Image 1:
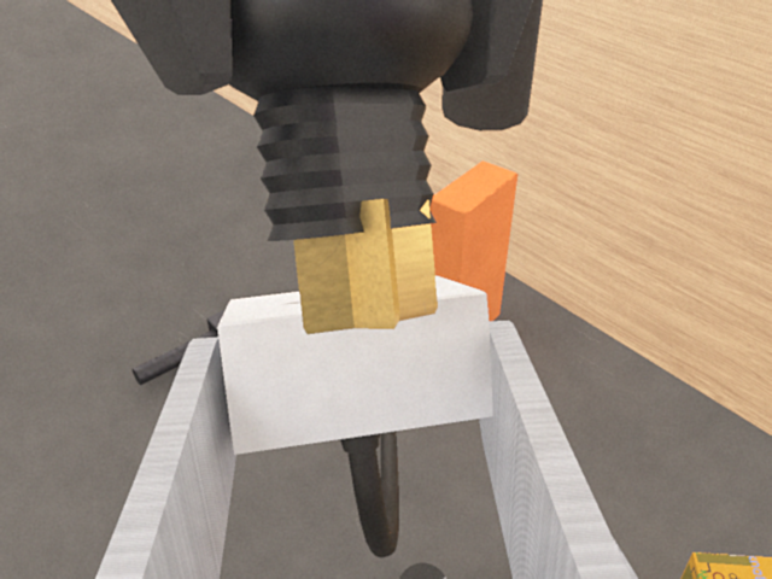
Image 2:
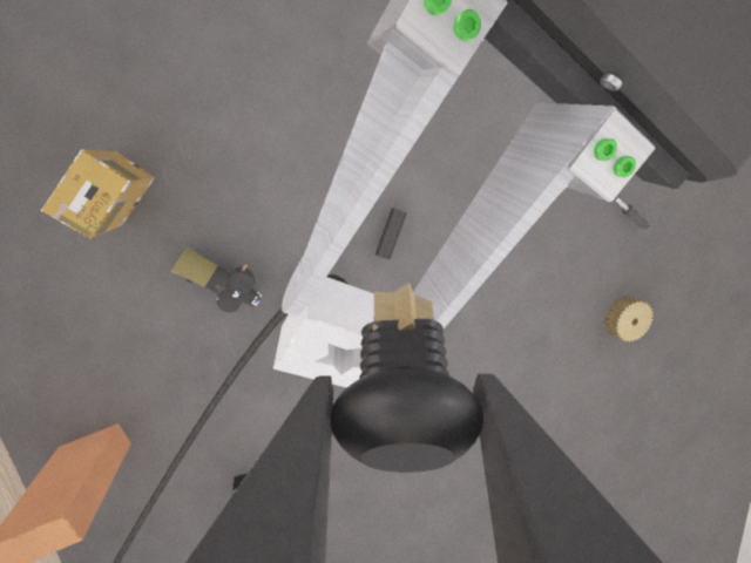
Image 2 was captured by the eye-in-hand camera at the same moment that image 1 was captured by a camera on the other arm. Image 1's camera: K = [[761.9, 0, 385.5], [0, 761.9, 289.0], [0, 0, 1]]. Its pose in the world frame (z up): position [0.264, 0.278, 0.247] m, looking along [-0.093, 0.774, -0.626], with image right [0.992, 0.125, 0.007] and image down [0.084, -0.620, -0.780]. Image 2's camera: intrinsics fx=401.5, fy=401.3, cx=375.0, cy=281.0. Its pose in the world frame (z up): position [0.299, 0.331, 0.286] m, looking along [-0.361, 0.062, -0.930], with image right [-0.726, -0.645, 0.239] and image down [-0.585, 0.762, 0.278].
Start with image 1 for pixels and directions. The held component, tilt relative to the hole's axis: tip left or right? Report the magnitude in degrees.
0 degrees

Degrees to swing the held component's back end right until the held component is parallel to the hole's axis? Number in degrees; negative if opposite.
0

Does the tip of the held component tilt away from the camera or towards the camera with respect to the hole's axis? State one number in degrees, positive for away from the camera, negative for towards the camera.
0

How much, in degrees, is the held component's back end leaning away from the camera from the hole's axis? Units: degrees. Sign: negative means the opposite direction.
0

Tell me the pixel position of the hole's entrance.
(344,296)

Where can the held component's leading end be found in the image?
(364,321)

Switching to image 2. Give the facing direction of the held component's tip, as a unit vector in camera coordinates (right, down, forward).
[0.01, -0.72, 0.69]

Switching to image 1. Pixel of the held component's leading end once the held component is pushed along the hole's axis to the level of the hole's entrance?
(365,328)

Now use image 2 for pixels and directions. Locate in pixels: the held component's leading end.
(400,302)

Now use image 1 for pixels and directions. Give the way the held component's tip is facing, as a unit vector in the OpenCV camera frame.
[0.10, 0.99, 0.11]

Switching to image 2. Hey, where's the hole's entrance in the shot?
(344,359)

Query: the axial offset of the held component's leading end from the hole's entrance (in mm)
0.7

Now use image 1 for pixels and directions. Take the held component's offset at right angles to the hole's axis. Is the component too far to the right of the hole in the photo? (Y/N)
Y

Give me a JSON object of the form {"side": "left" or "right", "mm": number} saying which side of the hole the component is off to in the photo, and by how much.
{"side": "right", "mm": 2.2}

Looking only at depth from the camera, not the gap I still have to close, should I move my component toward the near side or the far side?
Toward the far side.

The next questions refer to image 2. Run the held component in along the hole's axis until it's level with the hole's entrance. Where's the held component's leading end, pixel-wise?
(400,299)

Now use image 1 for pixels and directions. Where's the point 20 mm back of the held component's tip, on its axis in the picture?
(345,129)
